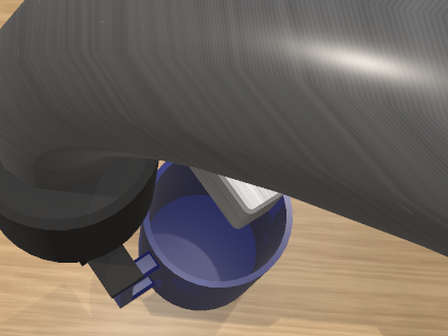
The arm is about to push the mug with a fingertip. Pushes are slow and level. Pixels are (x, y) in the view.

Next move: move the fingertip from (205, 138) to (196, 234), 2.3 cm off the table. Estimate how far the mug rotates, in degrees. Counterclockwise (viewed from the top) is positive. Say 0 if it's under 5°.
0
